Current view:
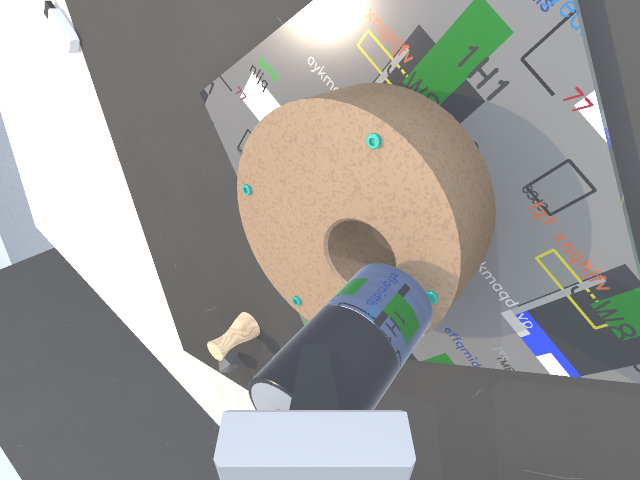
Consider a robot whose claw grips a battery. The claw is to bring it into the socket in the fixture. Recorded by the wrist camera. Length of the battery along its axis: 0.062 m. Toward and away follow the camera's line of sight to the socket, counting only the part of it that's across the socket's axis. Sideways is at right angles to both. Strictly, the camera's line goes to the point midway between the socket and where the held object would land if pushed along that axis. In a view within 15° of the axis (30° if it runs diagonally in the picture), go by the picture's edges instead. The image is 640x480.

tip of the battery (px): (391, 299)
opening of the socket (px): (358, 258)
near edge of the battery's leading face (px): (416, 279)
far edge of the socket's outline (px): (339, 278)
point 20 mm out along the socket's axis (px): (330, 281)
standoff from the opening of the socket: 9.8 mm
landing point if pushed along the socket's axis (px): (403, 286)
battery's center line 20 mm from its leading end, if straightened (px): (364, 329)

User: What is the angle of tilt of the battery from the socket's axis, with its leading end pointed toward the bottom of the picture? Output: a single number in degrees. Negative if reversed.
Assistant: -3

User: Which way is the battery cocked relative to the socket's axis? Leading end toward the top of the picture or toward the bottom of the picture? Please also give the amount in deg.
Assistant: 3° up

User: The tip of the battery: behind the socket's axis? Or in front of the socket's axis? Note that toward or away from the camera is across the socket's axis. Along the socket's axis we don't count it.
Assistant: in front

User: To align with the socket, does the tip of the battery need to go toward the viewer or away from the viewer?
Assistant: away

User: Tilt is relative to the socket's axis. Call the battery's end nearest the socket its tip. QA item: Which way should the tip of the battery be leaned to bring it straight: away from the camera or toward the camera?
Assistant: The tip should be leaned 3° away from the camera.
